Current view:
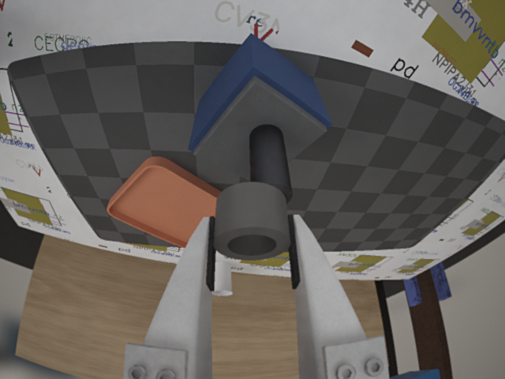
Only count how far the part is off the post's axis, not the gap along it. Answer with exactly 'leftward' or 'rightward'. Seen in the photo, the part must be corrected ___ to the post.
rightward
